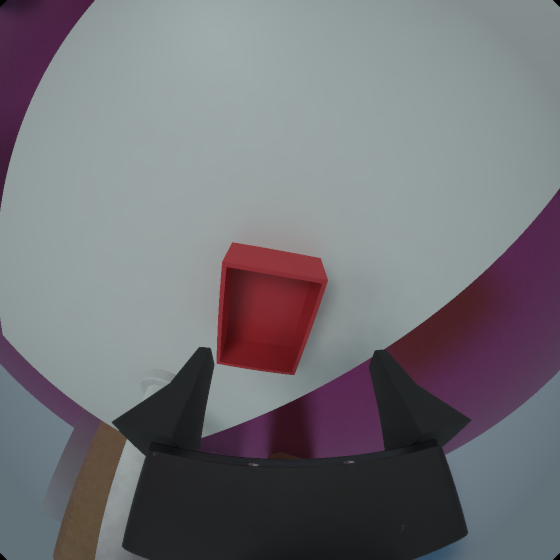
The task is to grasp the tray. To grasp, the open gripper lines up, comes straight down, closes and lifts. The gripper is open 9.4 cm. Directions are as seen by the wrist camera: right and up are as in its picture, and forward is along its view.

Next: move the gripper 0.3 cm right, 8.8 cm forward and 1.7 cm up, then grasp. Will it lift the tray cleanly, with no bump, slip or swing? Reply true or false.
true

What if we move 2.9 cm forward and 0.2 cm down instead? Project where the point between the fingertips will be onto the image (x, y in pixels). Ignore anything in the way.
(291, 348)

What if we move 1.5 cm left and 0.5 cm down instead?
(267, 368)

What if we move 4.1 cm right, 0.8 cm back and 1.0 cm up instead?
(368, 345)

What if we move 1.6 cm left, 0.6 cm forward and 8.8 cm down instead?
(268, 465)
